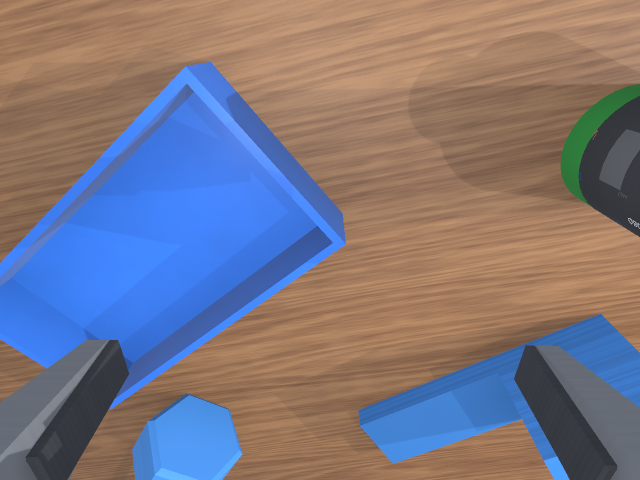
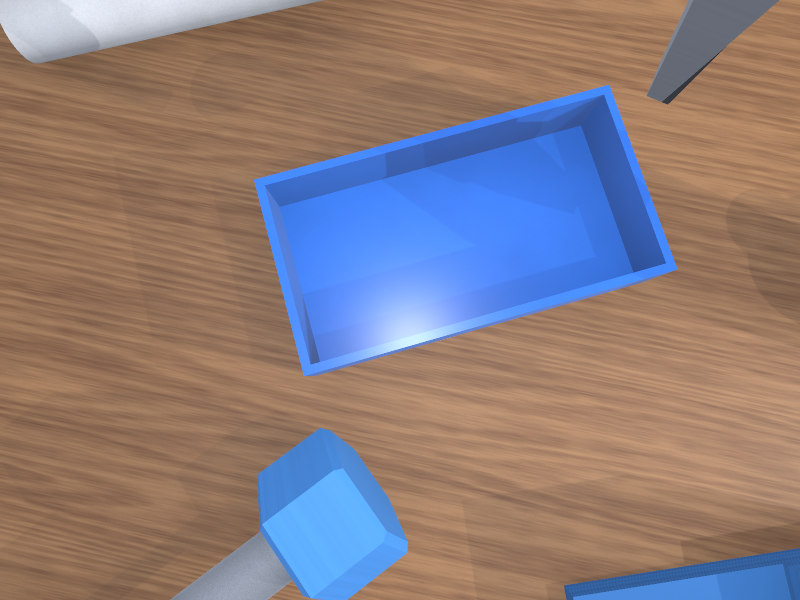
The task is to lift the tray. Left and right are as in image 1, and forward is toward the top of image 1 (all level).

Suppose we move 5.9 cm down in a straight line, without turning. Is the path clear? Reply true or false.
true
